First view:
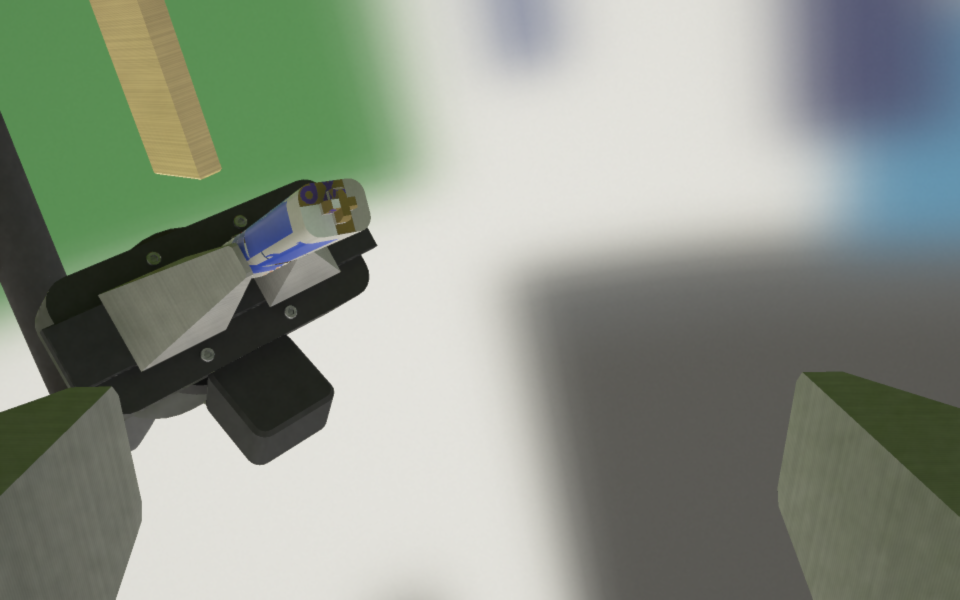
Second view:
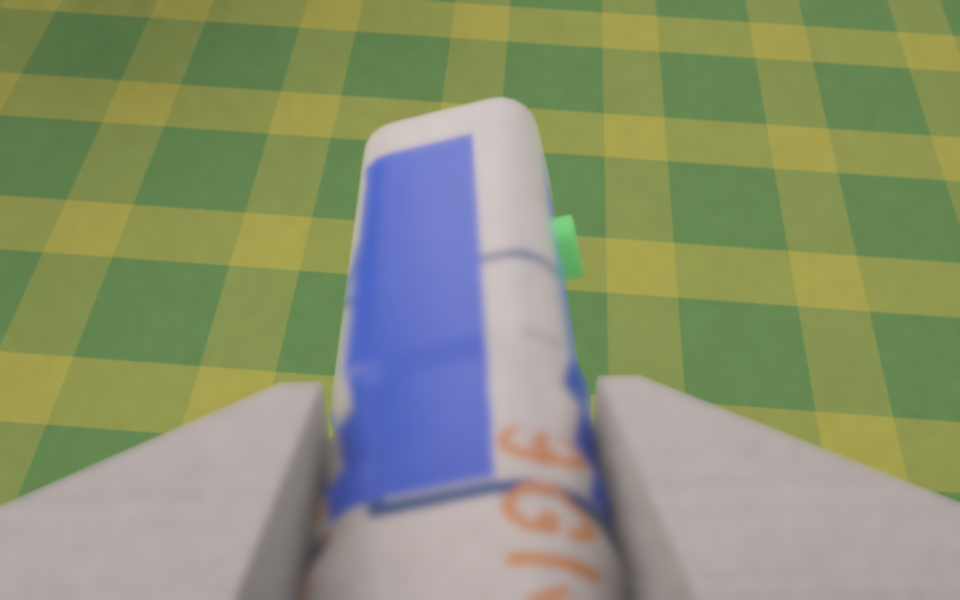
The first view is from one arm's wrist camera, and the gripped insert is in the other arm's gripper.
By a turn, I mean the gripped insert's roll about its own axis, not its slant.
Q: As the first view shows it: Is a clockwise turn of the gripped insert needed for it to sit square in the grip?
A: no
